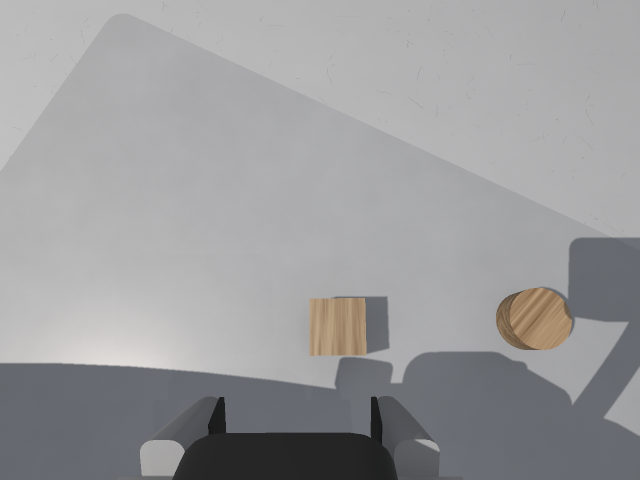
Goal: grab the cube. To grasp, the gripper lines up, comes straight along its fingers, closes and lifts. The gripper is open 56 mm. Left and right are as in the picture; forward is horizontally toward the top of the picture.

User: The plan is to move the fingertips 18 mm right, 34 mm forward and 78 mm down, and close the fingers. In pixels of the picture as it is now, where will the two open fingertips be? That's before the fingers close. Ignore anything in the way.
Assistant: (289, 332) and (388, 332)

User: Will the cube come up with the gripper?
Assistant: Yes
